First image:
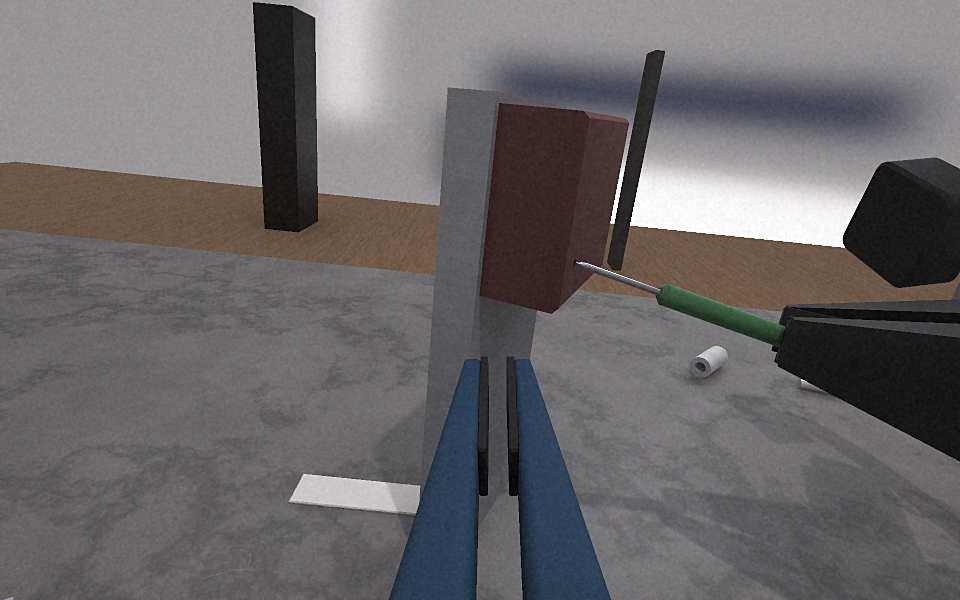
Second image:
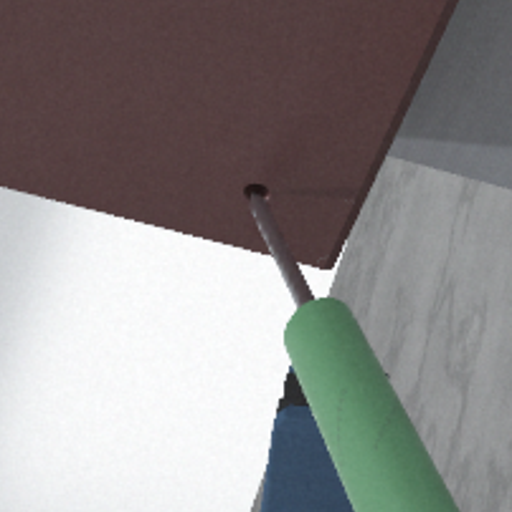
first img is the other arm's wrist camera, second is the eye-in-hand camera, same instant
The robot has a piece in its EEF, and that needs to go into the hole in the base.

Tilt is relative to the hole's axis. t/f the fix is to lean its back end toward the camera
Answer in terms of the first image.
true
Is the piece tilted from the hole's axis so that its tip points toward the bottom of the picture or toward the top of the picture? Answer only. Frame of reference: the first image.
up
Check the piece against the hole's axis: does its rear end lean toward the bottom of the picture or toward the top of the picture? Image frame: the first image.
down
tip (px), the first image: x=575, y=262
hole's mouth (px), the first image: x=574, y=263
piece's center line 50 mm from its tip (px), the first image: x=724, y=316
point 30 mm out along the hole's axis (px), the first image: x=686, y=287
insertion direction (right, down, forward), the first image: [-0.90, -0.23, 0.37]
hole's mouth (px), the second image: x=256, y=192
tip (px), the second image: x=252, y=193
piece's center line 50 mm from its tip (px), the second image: x=391, y=481
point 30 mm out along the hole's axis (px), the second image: x=193, y=450
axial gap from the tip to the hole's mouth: 0.2 mm
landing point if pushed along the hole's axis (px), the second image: x=253, y=191
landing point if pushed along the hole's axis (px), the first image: x=574, y=262
